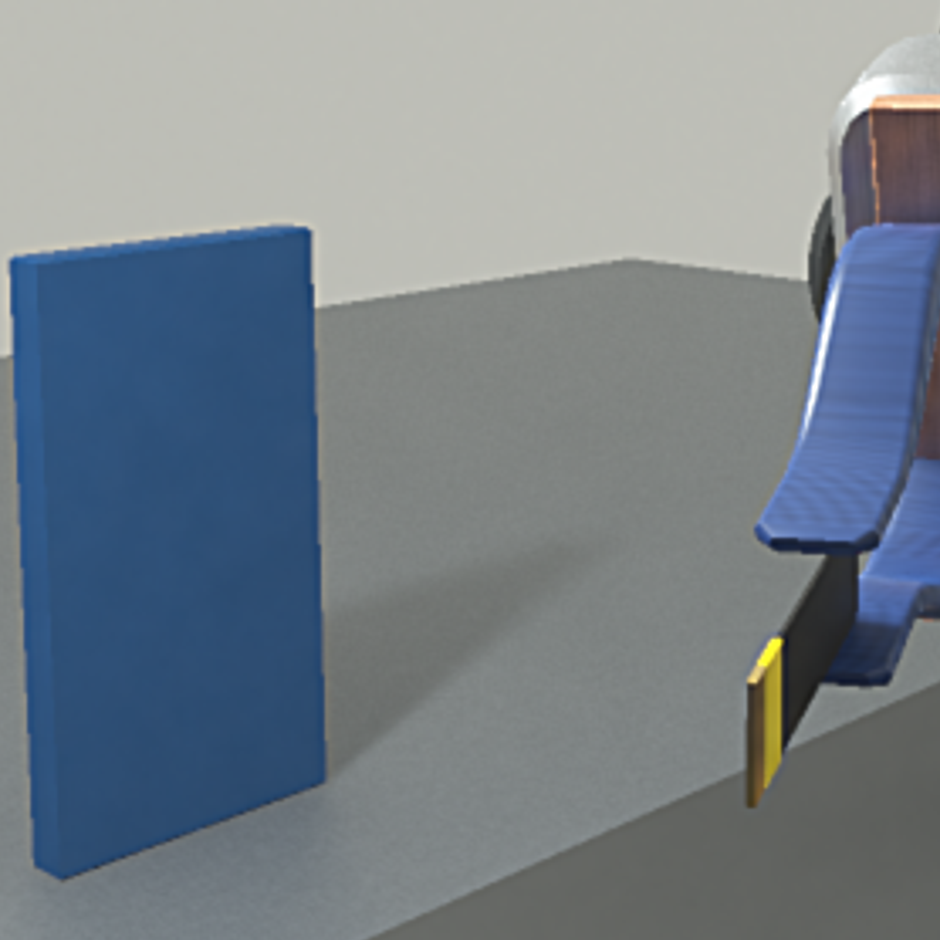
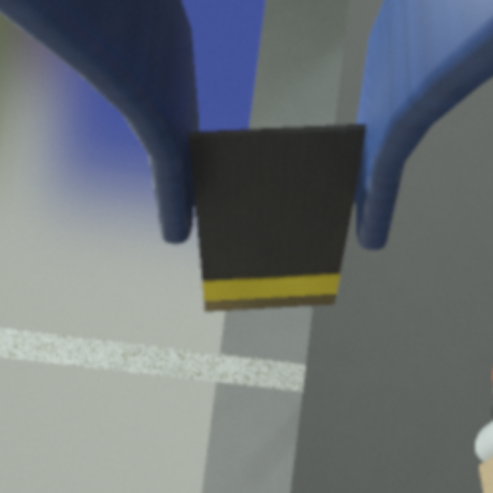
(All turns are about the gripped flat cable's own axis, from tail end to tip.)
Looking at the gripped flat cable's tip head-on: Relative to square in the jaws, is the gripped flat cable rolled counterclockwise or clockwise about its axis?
clockwise

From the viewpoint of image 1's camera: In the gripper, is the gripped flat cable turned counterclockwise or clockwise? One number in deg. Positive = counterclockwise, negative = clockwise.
-6

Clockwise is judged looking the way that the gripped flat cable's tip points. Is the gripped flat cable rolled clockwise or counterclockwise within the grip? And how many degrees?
counterclockwise, 6°
